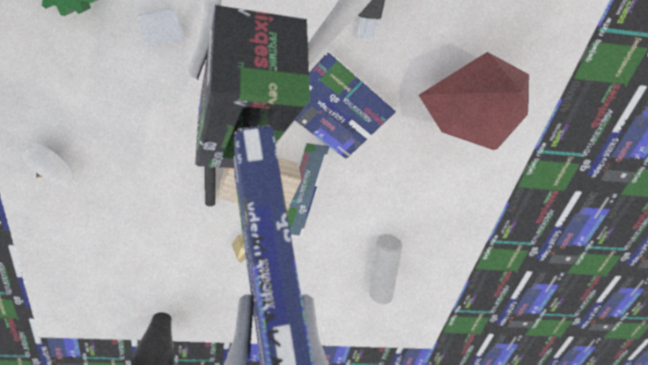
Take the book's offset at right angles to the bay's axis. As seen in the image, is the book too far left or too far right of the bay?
Too far right
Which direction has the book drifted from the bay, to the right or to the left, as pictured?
It has drifted to the right.
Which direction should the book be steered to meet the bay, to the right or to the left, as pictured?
It should be steered to the left.
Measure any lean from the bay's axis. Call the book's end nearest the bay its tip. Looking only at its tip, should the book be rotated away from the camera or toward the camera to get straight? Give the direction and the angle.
Away from the camera, 2°
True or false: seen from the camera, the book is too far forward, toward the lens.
True
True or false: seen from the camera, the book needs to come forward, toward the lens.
False
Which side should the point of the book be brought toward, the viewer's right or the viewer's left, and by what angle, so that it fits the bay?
The viewer's right, 9°
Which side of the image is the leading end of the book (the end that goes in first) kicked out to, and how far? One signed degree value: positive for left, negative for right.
9°
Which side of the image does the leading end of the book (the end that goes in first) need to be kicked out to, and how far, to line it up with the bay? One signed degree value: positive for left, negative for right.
-9°
